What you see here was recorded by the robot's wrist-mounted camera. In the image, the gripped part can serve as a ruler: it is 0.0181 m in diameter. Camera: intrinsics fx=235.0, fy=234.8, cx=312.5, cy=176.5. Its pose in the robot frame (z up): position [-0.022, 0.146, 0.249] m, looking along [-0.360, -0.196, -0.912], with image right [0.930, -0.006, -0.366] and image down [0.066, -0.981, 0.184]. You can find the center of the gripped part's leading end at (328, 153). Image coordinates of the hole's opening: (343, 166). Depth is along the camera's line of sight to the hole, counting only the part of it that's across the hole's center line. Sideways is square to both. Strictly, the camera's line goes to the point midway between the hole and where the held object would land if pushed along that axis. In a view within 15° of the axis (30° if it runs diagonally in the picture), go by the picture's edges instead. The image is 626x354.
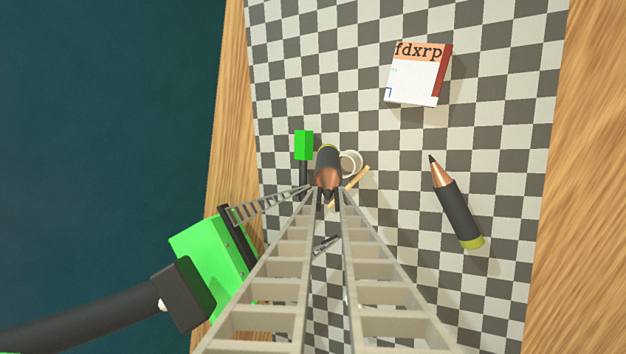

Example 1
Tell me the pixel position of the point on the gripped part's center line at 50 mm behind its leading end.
(328, 174)

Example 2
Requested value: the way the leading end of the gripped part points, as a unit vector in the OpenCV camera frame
[0.06, -0.36, 0.93]

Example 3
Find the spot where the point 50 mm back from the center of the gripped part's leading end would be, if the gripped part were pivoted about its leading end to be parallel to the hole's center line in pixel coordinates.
(304, 160)

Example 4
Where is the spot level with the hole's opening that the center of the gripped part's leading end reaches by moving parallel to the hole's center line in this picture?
(333, 152)

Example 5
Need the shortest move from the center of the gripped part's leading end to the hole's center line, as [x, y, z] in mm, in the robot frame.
[10.2, -12.4, 0.0]

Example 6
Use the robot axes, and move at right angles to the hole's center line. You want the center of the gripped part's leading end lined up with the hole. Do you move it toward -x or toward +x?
+x

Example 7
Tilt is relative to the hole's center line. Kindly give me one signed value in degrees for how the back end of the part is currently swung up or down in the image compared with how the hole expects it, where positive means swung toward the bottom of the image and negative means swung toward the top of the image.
+16°

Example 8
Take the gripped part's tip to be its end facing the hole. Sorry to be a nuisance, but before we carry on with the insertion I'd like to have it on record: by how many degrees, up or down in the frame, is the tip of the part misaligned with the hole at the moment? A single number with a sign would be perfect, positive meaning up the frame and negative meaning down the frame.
+16°

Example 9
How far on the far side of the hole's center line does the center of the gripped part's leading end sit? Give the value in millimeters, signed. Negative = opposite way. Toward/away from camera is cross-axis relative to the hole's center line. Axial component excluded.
4.0

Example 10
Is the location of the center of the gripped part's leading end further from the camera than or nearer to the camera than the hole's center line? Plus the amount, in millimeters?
further, 4.0 mm

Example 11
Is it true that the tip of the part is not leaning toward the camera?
Yes

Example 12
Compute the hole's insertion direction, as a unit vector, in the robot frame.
[0.00, 0.00, -1.00]

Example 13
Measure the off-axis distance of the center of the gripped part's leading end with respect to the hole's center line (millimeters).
16.0 mm
